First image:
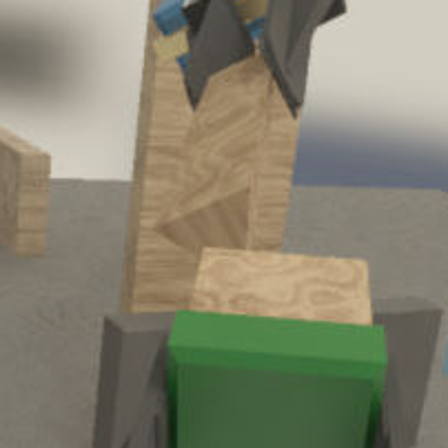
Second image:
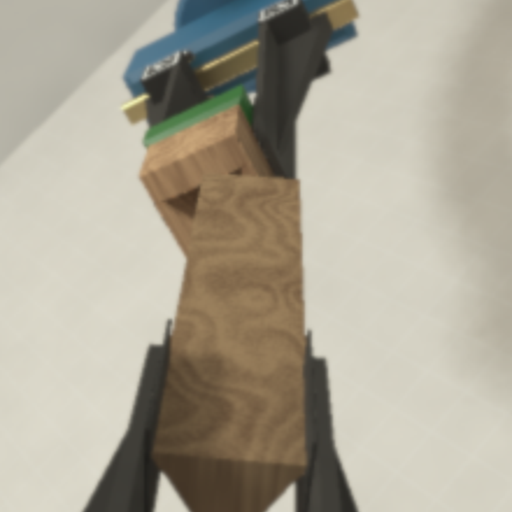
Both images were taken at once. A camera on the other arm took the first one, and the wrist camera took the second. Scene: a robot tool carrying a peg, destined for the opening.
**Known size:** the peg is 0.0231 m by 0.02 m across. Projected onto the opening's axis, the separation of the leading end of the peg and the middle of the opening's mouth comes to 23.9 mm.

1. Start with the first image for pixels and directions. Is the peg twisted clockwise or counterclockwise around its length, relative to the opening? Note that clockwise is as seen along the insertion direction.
clockwise
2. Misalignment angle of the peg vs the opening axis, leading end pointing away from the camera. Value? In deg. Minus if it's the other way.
0
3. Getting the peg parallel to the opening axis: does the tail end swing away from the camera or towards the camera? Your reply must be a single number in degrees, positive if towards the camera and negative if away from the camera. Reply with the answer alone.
0
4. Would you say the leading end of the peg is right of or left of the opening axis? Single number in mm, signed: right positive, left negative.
-15.3
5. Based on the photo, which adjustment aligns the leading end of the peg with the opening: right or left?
right
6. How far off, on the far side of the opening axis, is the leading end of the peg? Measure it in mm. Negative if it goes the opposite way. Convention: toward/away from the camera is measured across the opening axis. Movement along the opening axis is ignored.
-5.6
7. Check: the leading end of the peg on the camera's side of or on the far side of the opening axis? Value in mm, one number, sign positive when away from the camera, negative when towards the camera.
-5.6
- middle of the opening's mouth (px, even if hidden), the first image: (279, 330)
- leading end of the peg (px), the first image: (215, 234)
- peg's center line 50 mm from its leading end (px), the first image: (236, 145)
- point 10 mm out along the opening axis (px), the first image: (281, 303)
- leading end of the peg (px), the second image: (249, 201)
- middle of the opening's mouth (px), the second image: (214, 206)
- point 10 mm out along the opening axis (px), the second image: (211, 223)
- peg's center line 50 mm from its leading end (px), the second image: (241, 308)
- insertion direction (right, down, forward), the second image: [0.07, -0.49, 0.87]
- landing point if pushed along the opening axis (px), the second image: (252, 163)
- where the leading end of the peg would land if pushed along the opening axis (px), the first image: (201, 293)
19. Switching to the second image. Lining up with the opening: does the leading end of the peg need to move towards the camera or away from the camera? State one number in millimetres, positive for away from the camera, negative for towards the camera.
+13.7
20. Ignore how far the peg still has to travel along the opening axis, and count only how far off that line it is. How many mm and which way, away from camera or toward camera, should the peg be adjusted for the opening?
13.7 mm away from the camera.
